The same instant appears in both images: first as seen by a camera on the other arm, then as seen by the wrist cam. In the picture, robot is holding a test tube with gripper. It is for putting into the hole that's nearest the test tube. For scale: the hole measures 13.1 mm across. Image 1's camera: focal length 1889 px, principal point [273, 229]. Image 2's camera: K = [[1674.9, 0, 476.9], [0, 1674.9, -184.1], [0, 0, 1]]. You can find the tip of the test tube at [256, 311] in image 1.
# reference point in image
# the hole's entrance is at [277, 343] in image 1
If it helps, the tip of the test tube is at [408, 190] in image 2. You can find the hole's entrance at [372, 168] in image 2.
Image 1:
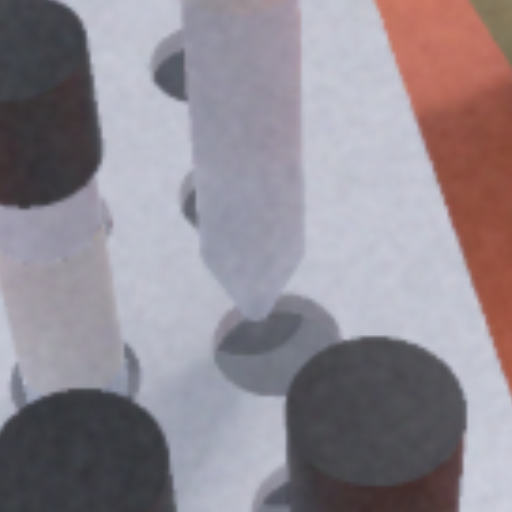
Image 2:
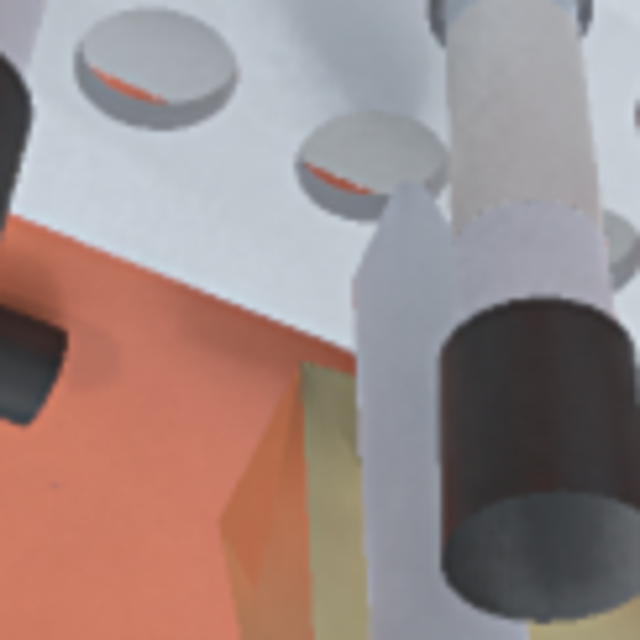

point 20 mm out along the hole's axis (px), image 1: [270, 216]
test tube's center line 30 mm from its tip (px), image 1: [244, 83]
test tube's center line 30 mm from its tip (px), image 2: [439, 531]
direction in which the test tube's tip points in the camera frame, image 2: [-0.10, -0.61, 0.79]
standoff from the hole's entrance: 2.5 mm
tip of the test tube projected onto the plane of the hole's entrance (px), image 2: [408, 168]
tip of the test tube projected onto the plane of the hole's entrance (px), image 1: [257, 326]
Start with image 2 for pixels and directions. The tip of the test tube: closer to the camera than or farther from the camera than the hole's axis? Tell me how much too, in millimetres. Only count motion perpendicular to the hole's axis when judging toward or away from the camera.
0.0 mm
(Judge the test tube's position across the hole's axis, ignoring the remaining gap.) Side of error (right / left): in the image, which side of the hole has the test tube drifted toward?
Right
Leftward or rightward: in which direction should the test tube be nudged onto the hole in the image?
Leftward
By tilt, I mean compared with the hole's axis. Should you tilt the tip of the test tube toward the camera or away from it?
away
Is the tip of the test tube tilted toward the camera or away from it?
toward
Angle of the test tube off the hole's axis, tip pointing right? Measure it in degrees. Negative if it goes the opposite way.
-4.2
